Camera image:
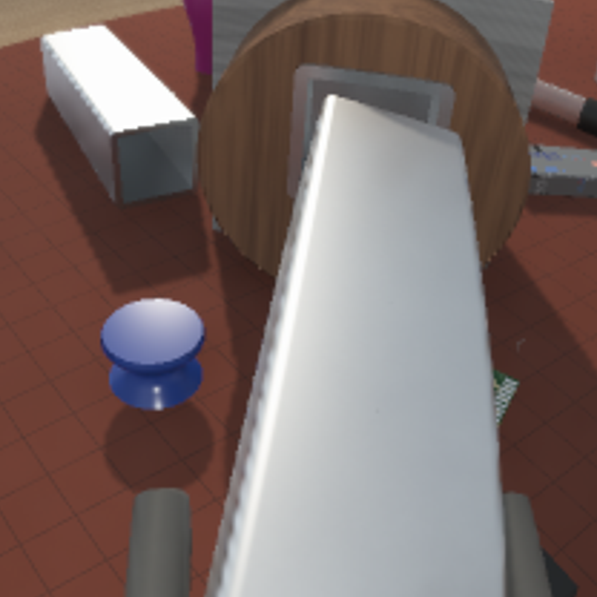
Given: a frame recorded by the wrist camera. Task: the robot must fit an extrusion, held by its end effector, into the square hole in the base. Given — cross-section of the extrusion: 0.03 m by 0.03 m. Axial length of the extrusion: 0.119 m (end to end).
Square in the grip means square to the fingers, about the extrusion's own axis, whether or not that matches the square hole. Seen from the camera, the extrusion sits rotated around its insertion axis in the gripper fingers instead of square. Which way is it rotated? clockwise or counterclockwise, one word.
clockwise
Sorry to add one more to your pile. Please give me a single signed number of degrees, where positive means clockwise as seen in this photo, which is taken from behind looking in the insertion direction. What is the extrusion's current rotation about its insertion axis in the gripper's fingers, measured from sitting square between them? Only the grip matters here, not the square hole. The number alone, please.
10
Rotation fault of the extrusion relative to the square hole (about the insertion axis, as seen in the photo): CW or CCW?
CW
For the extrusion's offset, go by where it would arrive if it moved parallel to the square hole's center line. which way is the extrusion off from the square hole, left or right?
right
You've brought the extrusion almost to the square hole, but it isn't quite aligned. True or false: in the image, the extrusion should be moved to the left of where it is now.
True
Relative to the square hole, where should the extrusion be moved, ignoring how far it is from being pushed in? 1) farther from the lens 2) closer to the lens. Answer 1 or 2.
1
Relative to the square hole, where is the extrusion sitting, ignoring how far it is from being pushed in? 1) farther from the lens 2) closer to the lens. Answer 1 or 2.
2
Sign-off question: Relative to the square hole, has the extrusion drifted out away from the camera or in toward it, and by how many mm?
In toward the camera, 2 mm
